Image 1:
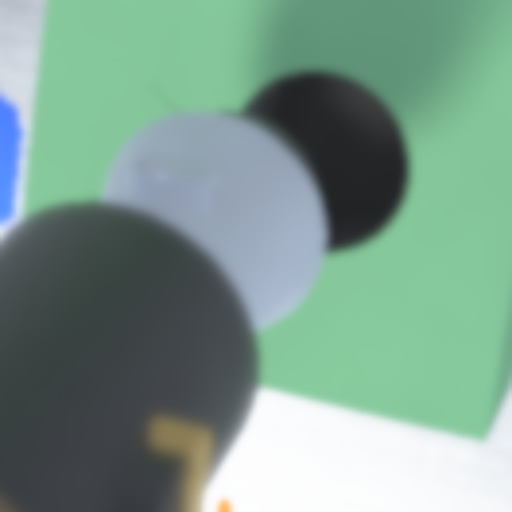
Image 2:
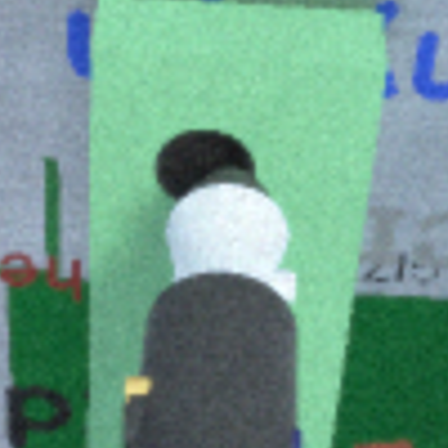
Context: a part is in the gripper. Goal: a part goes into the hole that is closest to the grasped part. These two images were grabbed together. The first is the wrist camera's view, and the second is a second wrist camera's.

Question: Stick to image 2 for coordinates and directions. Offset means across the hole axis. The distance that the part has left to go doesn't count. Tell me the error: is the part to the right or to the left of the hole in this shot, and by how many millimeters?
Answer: To the right, 2.5 millimeters

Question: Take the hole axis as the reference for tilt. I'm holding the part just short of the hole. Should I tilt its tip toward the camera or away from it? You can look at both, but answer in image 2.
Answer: Toward the camera.
